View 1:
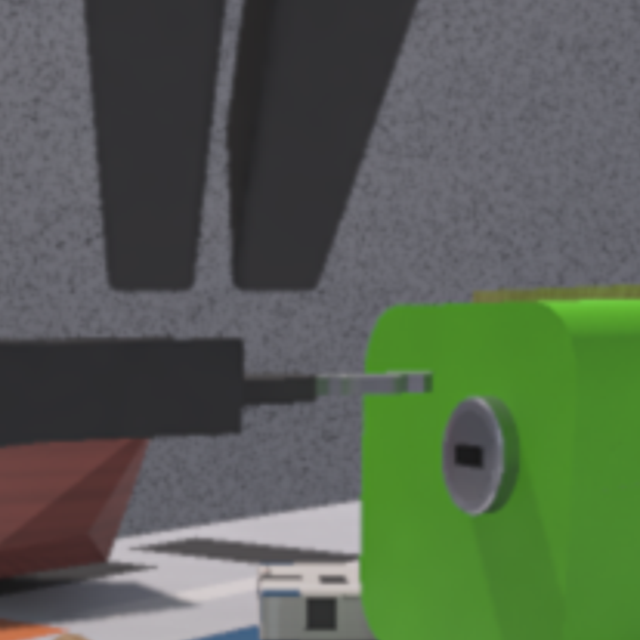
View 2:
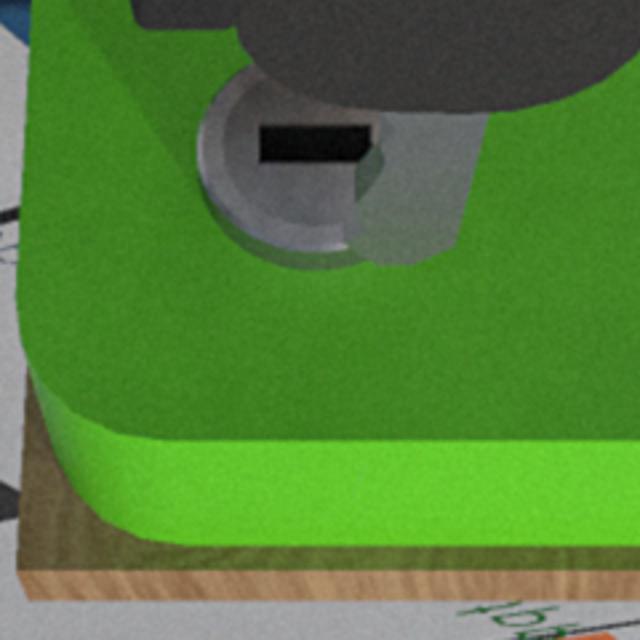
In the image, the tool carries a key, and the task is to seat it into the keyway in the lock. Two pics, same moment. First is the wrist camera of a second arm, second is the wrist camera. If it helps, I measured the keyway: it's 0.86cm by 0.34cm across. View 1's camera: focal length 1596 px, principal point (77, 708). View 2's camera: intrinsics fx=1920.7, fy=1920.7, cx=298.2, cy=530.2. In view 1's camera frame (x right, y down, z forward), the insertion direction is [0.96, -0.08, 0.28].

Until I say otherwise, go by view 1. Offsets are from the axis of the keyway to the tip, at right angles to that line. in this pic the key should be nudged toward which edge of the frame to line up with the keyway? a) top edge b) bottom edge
b

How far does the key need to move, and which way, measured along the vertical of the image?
11.4 mm toward the bottom

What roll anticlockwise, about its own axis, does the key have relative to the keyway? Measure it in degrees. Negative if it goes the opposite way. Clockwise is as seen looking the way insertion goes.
0

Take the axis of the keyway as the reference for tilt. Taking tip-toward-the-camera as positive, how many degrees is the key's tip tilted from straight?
3 degrees

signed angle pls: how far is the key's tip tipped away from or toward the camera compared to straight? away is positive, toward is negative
-3°

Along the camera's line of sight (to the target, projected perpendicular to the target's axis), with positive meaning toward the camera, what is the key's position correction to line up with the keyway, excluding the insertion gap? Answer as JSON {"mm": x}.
{"mm": 4.7}

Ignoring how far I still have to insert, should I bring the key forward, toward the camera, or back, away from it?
I should bring it forward.
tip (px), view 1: (429, 382)
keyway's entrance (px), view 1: (469, 456)
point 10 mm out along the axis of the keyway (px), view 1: (410, 458)
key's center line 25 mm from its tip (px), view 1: (277, 387)
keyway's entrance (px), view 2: (315, 144)
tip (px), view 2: (393, 248)
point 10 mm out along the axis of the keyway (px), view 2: (316, 68)
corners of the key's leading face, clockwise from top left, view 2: (376, 230), (409, 231), (410, 266), (377, 265)
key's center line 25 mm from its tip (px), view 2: (434, 42)
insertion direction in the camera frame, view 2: [0.00, 0.34, 0.94]
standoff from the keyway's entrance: 4.2 mm
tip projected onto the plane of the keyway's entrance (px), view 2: (390, 275)
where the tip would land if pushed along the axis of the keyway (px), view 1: (454, 381)

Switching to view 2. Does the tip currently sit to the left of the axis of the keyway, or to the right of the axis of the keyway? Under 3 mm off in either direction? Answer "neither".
right

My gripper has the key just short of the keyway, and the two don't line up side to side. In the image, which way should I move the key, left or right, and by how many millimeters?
Left, 6.1 mm
